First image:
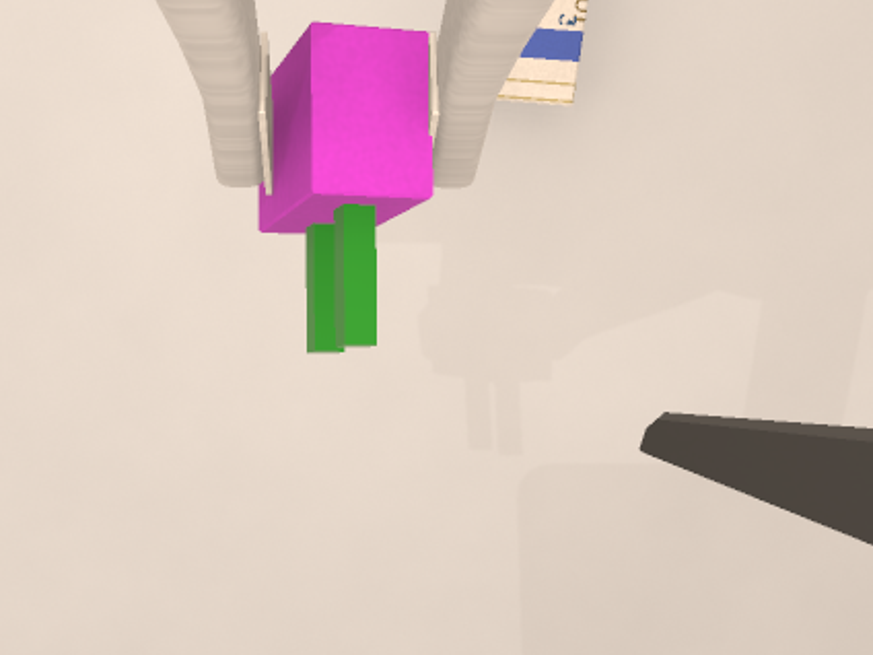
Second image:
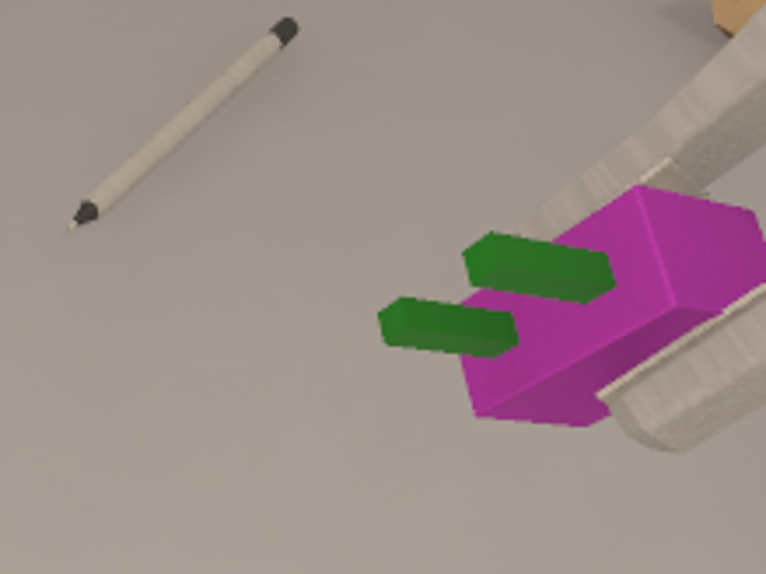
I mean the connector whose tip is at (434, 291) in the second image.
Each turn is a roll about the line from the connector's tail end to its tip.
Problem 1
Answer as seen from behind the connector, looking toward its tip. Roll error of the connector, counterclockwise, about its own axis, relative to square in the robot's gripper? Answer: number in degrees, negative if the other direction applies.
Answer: 16
